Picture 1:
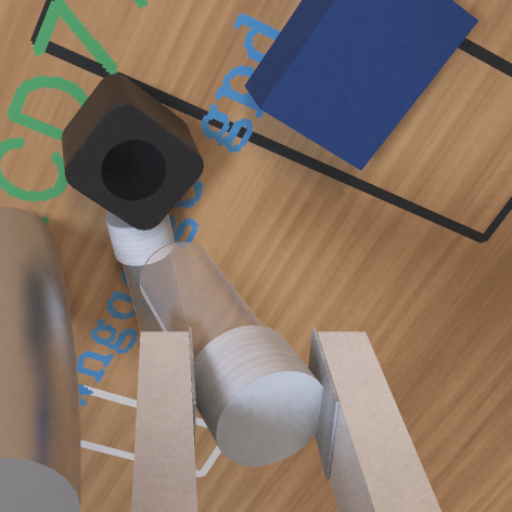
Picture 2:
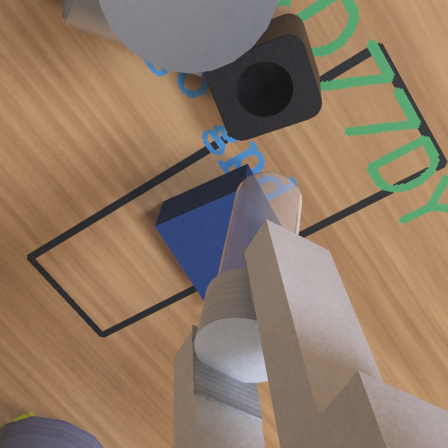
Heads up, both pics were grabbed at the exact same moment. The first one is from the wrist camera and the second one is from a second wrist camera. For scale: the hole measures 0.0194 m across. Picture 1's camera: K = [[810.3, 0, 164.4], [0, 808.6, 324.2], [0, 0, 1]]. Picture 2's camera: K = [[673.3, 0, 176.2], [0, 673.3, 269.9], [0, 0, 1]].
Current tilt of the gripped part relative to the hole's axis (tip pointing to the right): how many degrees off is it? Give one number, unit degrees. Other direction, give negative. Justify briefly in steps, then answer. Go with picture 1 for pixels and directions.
Tip at [175, 274]
50 mm back along its center line: [265, 410]
If it were straight, that would be at [218, 422]
The difference has a component of 49.2 px to the right
At about 5.74 px/mm, that's 49.2 / 5.74 = 8.6 mm
Its rear end leans asin(8.6 / 50) = 10° that way, so its tip points to the left
=> -10
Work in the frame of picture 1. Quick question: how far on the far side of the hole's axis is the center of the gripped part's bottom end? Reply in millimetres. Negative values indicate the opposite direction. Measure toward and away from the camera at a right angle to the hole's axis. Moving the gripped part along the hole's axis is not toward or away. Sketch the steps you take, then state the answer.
Picture 1: tip at [175, 274], hole at [133, 170]
Picture 2: tip at [268, 196], hole at [264, 89]
Let g be the gap along the axis, d the offset away from picture 1's camera, and s the offset to the right in picture 1
s ≈ 3.1 mm
In picture 1 it looks 24.4 mm out along the axis: 0.42 g + 0.91 d - 0.01 s = 24.4
In picture 2 it looks 3.9 mm across the axis (right is positive): -0.97 d - 0.22 s = 3.9
Solving: g = 68.4 mm, d = -4.7 mm
=> -4.7
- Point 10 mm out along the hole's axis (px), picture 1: [137, 185]
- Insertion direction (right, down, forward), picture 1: [-0.14, -0.57, 0.81]
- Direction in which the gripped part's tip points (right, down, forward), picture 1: [-0.31, -0.53, 0.79]
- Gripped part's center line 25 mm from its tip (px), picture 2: [258, 261]
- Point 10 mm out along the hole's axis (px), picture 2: [263, 100]
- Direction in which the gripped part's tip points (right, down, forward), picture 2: [0.20, -0.69, 0.70]
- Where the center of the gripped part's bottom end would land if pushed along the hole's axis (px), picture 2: [274, 102]
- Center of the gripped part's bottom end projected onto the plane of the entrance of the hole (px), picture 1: [140, 153]
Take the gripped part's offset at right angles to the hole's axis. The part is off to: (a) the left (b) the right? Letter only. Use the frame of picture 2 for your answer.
b
